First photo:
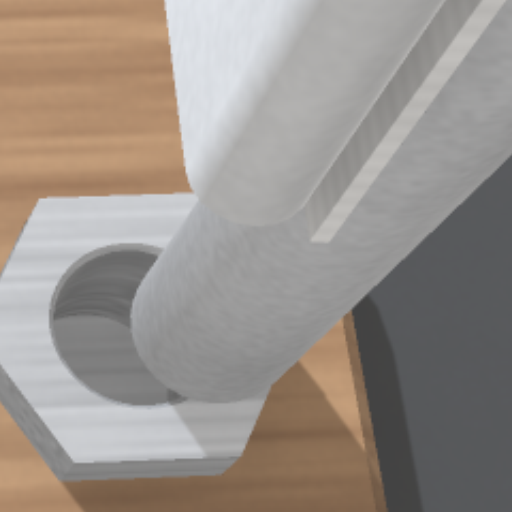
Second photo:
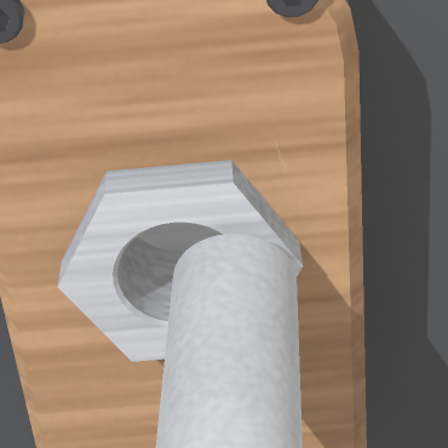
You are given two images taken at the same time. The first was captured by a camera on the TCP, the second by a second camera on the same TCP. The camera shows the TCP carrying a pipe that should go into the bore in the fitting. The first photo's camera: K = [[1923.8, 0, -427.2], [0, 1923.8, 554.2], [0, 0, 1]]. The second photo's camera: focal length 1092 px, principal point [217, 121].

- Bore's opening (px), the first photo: [138, 324]
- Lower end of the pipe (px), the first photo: [214, 323]
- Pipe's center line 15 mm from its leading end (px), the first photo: [286, 239]
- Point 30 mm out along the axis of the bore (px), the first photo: [317, 93]
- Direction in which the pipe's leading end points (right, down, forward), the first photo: [0.04, 0.21, 0.98]
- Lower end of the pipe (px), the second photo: [234, 281]
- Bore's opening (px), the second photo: [180, 276]
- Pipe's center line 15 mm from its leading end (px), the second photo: [230, 414]
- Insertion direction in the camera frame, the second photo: [-0.03, -0.51, 0.86]
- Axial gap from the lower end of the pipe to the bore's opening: 0.7 mm
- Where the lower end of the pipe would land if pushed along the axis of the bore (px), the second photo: [234, 276]
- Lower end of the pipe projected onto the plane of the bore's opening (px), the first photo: [210, 328]
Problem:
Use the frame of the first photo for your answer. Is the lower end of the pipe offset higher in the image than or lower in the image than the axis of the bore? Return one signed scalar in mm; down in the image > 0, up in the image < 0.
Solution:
0.2
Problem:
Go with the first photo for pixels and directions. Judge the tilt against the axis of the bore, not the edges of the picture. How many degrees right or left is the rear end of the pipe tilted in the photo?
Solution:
4° left.
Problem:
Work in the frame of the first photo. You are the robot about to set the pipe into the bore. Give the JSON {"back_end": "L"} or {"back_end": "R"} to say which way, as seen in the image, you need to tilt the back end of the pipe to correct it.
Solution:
{"back_end": "R"}
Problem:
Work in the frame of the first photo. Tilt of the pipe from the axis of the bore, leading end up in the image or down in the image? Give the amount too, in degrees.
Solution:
Up, 4 deg
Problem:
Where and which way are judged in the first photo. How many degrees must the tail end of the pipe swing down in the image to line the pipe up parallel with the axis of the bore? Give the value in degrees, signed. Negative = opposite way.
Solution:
-4
